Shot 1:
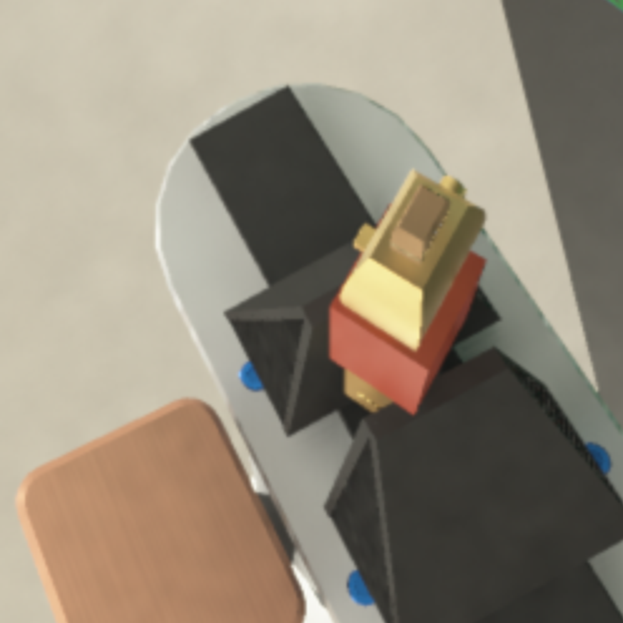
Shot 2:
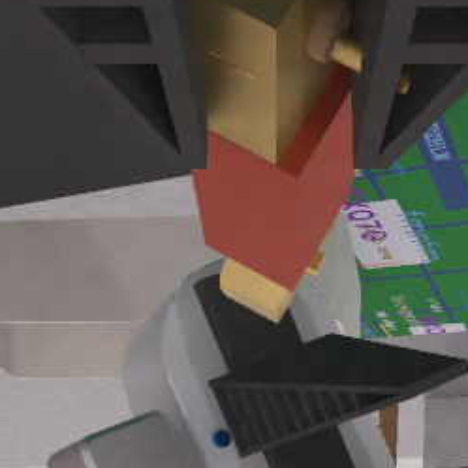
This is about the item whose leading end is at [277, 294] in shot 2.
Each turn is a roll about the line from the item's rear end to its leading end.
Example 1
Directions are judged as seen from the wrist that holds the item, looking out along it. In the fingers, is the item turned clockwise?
yes
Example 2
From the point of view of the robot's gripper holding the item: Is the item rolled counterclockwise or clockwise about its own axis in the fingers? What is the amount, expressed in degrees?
29.5° clockwise
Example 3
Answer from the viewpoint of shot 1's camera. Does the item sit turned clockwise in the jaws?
no
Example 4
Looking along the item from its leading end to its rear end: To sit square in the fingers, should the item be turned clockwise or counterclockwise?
clockwise
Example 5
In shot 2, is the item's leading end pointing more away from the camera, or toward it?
away
